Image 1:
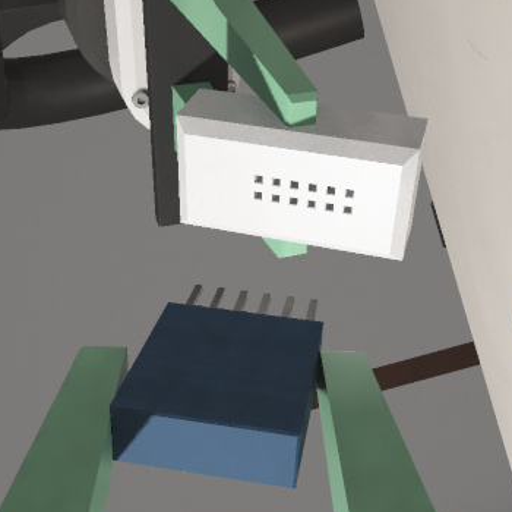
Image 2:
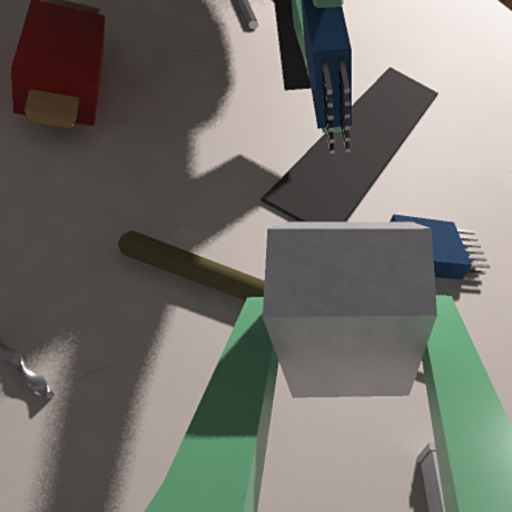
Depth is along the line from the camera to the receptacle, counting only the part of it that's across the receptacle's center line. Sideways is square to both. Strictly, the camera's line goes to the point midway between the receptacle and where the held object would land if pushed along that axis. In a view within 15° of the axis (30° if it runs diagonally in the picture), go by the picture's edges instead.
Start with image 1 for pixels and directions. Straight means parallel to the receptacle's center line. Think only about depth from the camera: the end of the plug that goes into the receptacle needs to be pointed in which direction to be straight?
Toward the camera

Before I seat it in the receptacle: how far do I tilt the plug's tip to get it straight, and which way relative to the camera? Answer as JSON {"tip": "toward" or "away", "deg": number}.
{"tip": "toward", "deg": 10}

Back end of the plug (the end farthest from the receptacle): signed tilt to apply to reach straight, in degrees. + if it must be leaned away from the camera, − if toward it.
10°

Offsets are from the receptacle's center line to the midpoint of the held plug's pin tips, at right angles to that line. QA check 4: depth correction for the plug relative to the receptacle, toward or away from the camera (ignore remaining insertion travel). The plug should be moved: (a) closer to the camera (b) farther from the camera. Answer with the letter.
b

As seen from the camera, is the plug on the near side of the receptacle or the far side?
near

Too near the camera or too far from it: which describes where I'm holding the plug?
Too near the camera.

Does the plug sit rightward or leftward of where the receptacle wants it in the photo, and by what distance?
Rightward, 1.0 mm

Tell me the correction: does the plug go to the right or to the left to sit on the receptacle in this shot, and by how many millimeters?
To the left, 1.0 millimeters

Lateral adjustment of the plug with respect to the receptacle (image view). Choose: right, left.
Left

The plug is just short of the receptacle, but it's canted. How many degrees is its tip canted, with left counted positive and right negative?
+3°

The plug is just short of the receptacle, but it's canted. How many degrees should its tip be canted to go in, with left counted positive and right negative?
-3°

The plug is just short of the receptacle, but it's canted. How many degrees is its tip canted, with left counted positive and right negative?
+3°
